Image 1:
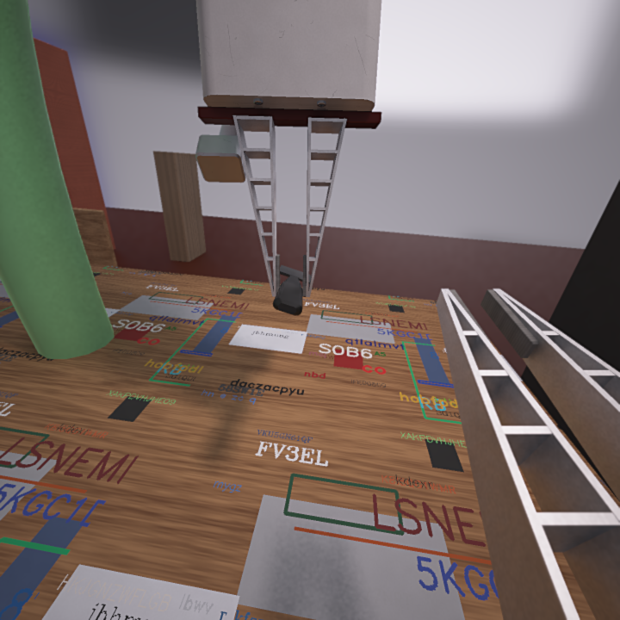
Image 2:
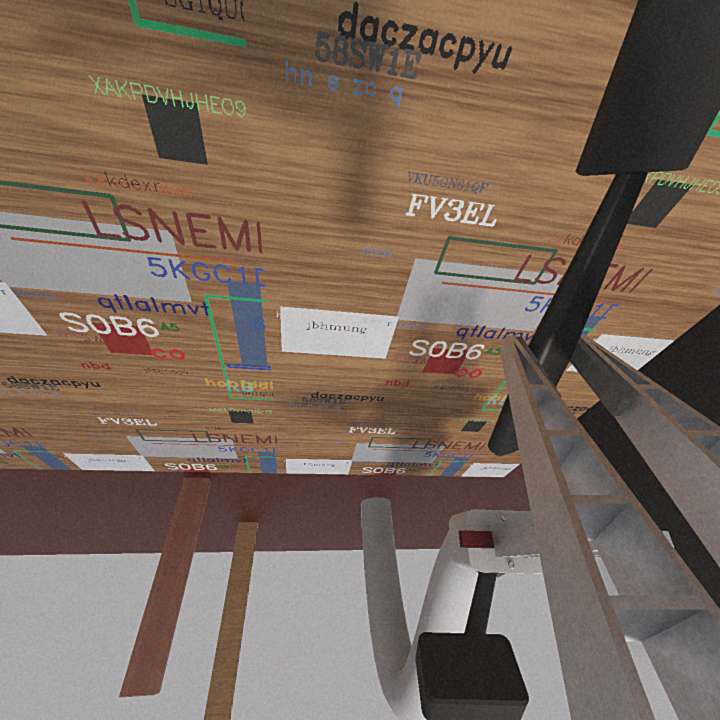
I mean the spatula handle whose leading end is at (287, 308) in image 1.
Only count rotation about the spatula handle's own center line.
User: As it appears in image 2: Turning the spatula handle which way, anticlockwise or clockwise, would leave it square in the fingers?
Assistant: Clockwise

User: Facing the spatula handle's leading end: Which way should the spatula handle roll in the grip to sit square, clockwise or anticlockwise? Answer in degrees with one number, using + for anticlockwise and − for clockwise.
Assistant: 18

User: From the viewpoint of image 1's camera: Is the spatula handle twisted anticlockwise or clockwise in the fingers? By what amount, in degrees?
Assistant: 18° clockwise

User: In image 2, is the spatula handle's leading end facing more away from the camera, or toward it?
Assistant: Away

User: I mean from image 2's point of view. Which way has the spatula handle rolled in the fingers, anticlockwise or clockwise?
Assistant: Anticlockwise
